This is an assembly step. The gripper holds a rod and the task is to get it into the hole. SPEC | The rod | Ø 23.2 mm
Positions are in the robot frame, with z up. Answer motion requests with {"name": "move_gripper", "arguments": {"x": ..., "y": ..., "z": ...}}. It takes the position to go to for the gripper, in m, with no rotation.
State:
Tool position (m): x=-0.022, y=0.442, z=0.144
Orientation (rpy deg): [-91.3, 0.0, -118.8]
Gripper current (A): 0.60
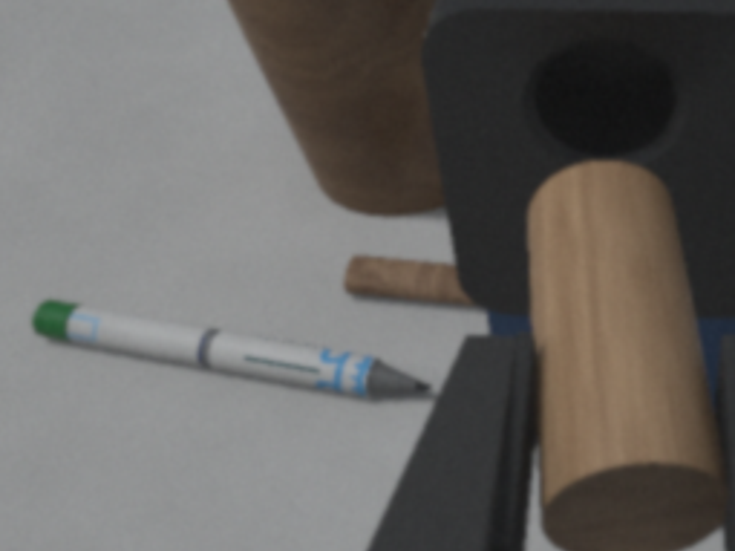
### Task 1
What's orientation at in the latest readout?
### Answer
[-91.3, 0.0, -118.8]
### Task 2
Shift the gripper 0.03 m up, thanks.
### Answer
{"name": "move_gripper", "arguments": {"x": -0.022, "y": 0.442, "z": 0.174}}
